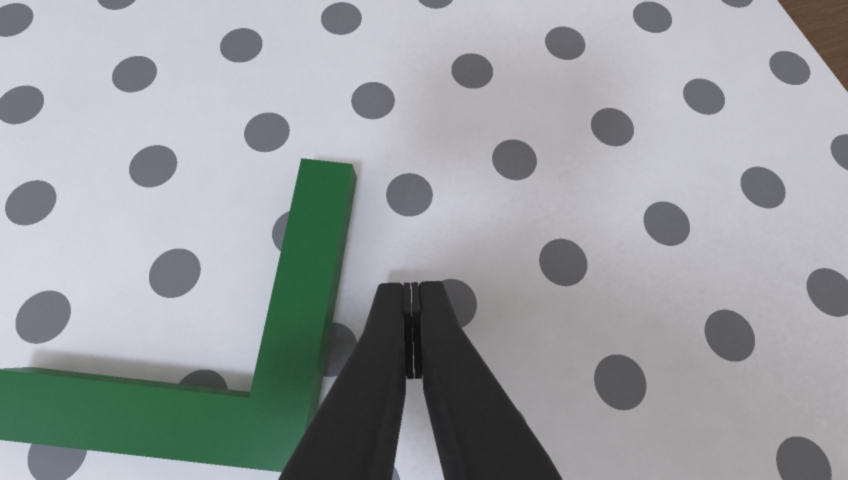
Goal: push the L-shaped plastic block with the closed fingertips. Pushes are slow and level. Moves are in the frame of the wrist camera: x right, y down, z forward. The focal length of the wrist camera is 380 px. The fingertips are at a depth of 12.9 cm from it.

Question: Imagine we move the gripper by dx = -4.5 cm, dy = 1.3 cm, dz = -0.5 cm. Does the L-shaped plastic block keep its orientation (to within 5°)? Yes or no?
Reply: Yes
